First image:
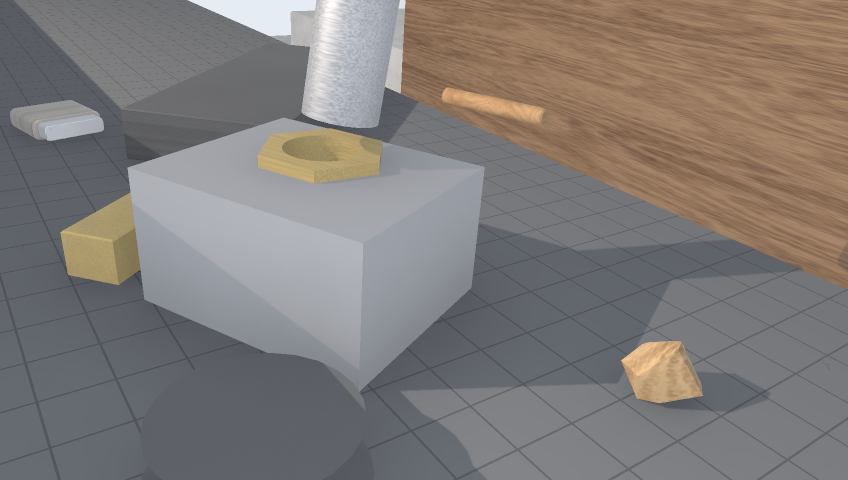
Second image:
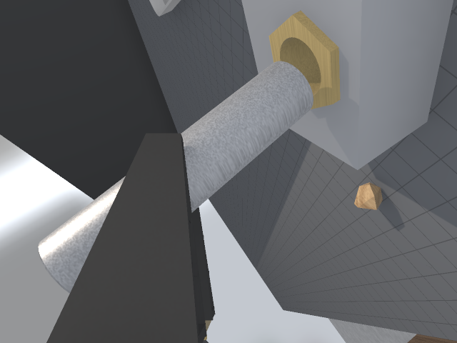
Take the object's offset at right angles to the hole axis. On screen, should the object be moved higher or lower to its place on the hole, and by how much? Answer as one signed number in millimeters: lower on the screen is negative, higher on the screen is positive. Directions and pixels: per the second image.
+5.2 mm
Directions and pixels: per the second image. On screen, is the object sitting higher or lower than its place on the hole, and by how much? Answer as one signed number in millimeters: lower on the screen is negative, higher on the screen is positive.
-5.2 mm
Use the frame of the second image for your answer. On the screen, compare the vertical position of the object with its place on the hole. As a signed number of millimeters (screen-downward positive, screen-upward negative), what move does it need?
-5.2 mm
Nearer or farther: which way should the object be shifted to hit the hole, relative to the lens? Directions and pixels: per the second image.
Farther
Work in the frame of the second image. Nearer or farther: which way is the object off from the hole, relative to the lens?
Nearer
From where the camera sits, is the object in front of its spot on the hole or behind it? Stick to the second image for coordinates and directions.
in front
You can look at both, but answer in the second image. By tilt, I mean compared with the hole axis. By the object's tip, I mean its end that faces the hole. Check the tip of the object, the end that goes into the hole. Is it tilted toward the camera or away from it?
Away from it
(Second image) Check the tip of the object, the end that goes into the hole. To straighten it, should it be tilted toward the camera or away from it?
Toward the camera
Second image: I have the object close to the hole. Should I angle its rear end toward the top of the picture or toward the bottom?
Top
